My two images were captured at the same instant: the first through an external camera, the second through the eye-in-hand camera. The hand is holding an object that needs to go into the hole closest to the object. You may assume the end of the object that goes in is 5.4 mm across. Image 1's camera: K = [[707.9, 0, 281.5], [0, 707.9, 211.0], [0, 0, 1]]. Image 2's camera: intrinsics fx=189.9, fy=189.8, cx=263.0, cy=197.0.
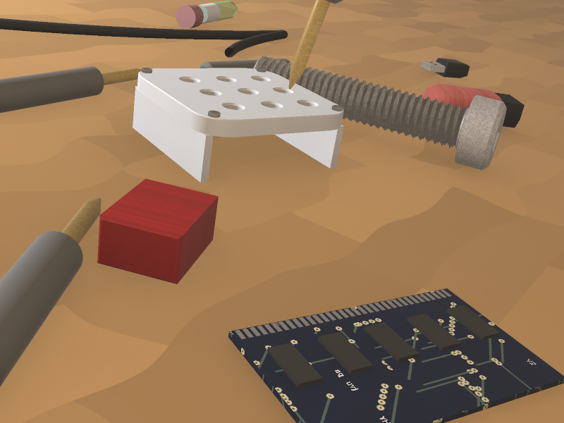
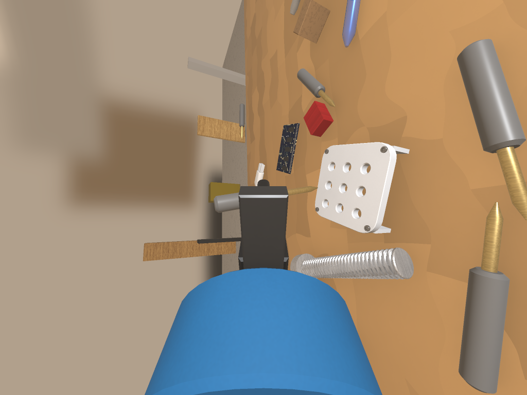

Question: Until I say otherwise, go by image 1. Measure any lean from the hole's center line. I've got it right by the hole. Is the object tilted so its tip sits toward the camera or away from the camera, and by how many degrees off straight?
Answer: Tip toward the camera, 5°
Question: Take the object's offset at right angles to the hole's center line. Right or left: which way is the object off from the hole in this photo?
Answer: It's off to the right.
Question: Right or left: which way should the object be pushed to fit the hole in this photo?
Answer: It should be pushed to the left.
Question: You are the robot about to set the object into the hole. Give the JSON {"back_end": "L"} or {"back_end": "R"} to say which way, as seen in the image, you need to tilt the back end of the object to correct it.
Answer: {"back_end": "L"}
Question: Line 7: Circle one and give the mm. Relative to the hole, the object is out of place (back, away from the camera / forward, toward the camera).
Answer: Forward, toward the camera, 2 mm
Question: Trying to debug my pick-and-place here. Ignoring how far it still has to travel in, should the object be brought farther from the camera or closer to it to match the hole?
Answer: Farther
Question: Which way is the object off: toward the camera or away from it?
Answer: Toward the camera, 2 mm.
